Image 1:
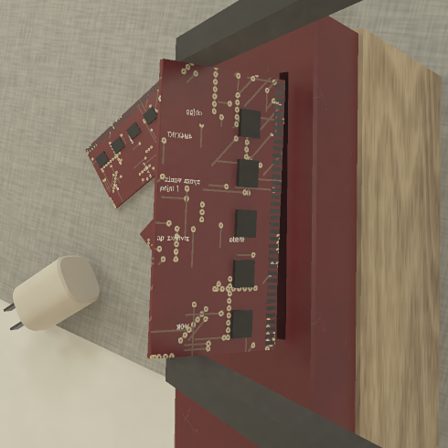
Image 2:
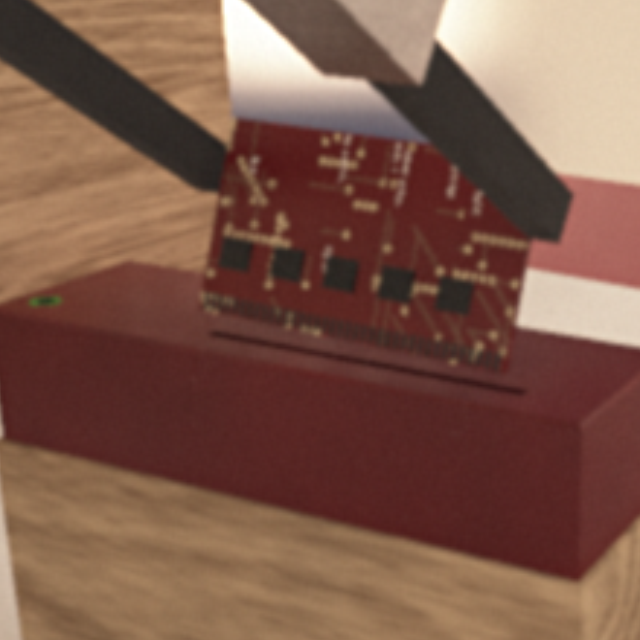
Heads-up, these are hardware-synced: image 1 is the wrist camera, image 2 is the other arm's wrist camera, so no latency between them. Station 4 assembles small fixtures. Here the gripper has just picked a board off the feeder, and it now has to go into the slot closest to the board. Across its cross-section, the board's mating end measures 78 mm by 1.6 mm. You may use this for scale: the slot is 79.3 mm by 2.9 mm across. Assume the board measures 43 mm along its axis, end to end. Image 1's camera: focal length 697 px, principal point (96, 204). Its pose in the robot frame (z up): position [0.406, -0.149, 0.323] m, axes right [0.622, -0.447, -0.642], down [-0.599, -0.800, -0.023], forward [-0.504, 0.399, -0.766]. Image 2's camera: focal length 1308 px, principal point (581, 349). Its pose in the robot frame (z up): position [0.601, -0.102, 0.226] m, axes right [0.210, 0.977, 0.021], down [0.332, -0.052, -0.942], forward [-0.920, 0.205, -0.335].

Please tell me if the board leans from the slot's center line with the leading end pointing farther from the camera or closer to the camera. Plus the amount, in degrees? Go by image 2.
16 deg closer
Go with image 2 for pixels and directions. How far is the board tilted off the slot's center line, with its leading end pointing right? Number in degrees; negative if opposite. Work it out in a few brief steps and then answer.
Leading end at (344, 339)
30 mm back along its center line: (369, 200)
If it were straight, that would be at (338, 200)
The difference has a component of 31.9 px right
At about 4.89 px/mm, that's 31.9 / 4.89 = 6.5 mm
Its rear end leans asin(6.5 / 30) = 13° that way, so its leading end points left
=> -13
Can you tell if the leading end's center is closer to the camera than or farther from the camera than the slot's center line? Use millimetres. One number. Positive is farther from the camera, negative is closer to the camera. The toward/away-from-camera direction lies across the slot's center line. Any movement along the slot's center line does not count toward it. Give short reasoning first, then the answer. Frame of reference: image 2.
Image 2: leading end at (344, 339), slot at (358, 361)
Image 1: leading end at (278, 214), slot at (282, 205)
Let g be the gap along the axis, d the offset away from image 2's camera, and s the offset to the right in image 2
s ≈ -2.9 mm
In image 2 it looks 4.6 mm out along the axis: 0.94 g + 0.34 d = 4.6
In image 1 it looks 2.7 mm across the axis (down is positive): 0.61 d - 0.79 s = 2.7
Solving: g = 4.7 mm, d = 0.7 mm
=> +0.7
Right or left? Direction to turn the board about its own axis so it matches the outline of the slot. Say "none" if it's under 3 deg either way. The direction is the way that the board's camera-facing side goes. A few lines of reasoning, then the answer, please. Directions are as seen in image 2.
Across its leading end, its midline runs from (206, 310) to (497, 372)
Matched to the slot, that would run from (204, 310) to (499, 372)
So it's rolled about 1° left
=> none
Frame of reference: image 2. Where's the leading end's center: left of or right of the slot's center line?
left
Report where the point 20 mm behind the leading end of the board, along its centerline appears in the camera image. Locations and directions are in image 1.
(225, 211)
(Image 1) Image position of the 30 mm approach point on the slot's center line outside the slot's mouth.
(232, 202)
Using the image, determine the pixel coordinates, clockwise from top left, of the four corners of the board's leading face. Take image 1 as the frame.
(281, 87), (285, 86), (275, 343), (271, 342)
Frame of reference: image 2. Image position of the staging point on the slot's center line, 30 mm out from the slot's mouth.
(353, 223)
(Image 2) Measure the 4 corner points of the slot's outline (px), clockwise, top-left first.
(207, 334), (215, 331), (526, 390), (519, 394)
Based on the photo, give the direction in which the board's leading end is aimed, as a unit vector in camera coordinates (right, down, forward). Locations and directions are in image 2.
[-0.19, 0.98, 0.02]
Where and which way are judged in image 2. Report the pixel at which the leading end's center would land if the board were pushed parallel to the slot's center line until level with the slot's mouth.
(345, 360)
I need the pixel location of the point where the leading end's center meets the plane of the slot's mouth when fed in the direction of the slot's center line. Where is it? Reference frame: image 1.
(285, 214)
